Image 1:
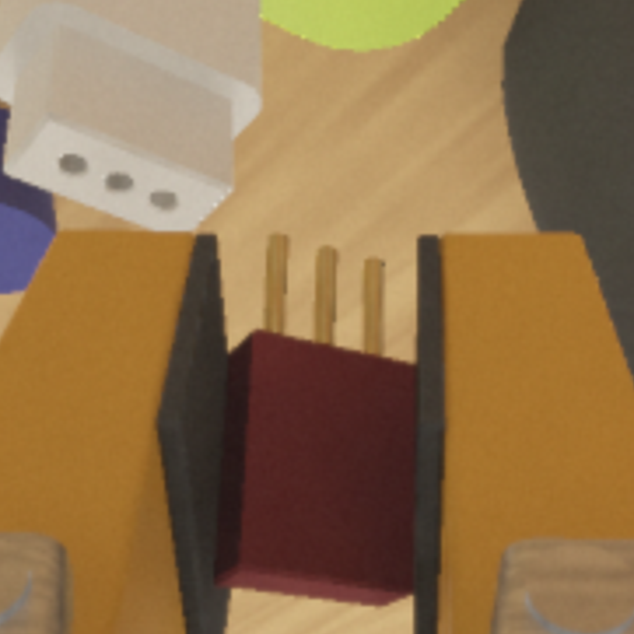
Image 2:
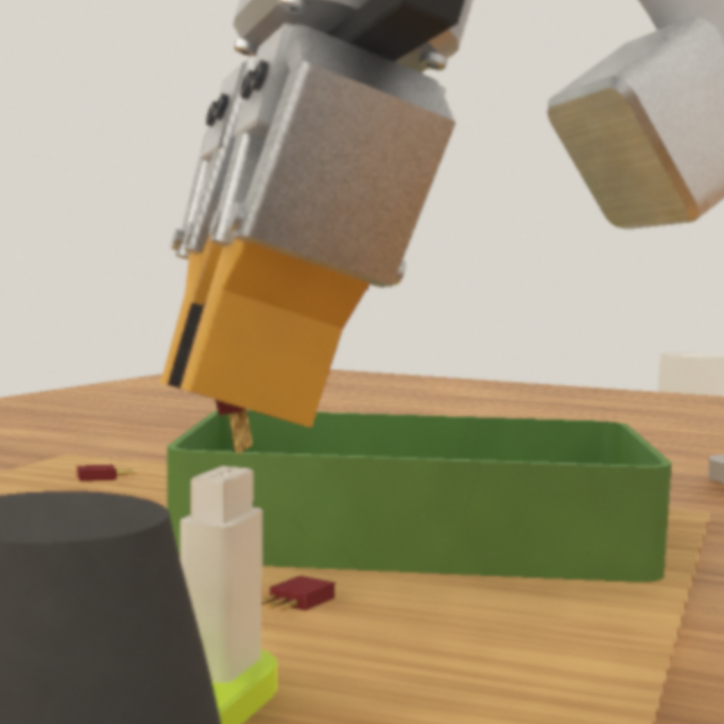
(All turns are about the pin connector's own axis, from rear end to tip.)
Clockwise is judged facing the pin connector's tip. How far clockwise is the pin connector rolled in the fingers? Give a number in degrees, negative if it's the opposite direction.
-29

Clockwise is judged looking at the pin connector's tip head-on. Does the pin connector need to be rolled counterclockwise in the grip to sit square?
no

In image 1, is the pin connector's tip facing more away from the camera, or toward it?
away

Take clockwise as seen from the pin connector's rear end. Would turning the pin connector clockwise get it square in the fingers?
no

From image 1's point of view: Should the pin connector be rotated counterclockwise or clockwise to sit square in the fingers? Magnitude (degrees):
counterclockwise, 29 deg
